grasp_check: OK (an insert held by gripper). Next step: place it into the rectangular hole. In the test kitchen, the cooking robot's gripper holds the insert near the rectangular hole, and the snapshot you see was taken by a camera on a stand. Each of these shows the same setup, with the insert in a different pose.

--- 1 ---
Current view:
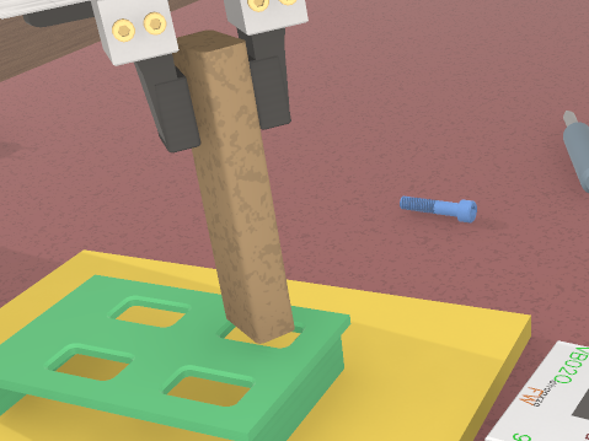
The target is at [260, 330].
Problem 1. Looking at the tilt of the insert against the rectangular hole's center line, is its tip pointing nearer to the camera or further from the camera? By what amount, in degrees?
nearer, 1°
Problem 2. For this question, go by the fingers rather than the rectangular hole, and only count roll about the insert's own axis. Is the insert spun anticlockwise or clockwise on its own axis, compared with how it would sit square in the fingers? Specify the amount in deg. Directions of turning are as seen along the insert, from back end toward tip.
anticlockwise, 13°
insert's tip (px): [259, 322]

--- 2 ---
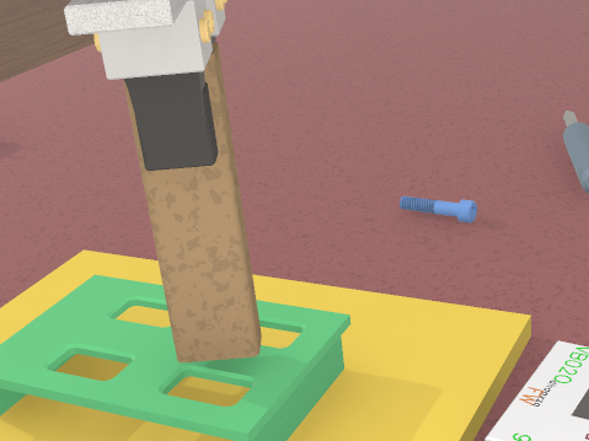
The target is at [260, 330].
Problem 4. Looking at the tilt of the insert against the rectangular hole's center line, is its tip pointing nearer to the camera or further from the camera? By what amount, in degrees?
0°
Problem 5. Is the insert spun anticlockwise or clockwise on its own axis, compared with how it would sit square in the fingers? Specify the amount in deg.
0°
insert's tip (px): [220, 347]

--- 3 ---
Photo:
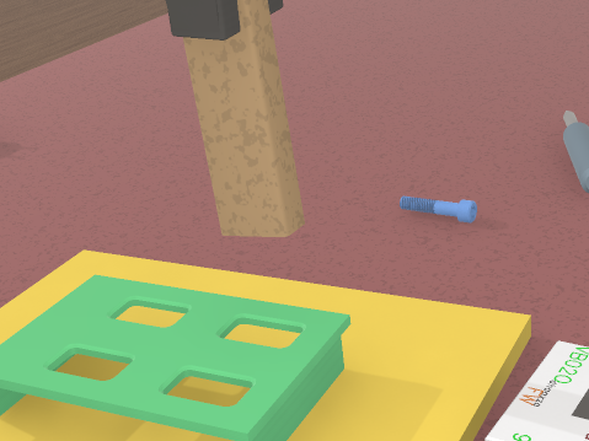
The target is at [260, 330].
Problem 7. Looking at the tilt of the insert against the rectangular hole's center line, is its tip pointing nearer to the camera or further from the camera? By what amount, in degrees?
nearer, 6°
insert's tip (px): [263, 228]

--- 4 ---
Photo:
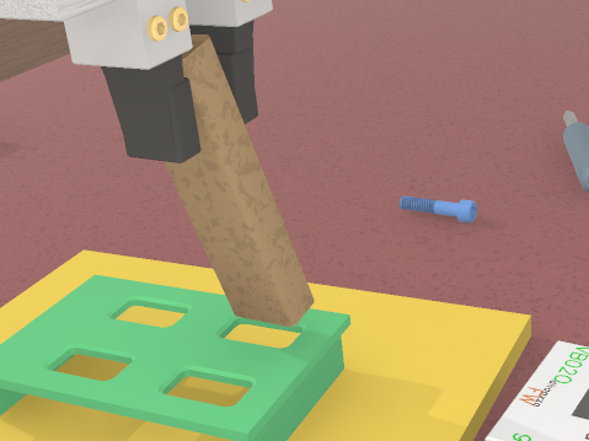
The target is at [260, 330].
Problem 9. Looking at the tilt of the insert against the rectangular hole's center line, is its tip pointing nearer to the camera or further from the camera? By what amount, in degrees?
further, 8°
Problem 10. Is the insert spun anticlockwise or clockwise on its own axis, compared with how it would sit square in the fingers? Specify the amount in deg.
clockwise, 6°
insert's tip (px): [274, 307]

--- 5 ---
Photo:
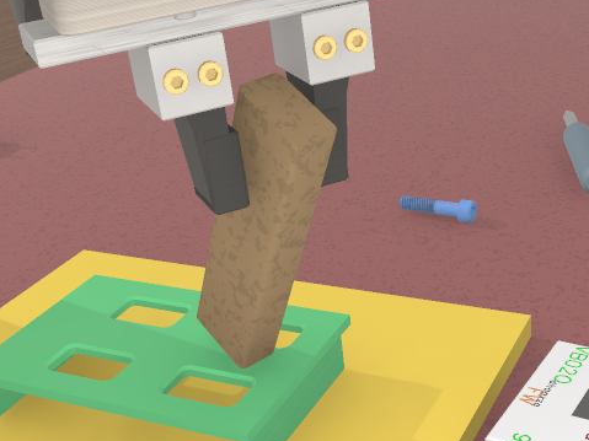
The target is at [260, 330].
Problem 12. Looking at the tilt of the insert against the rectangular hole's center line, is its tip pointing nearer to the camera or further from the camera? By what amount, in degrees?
further, 24°
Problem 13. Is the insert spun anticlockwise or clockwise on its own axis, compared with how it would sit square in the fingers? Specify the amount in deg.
anticlockwise, 15°
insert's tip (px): [235, 332]

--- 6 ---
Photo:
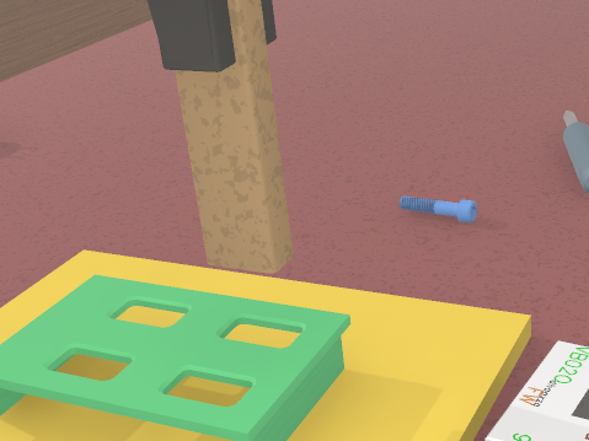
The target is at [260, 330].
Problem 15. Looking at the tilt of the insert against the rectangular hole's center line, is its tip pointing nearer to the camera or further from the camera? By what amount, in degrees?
0°
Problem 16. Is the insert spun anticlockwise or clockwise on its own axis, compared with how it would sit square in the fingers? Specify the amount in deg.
0°
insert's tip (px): [250, 259]
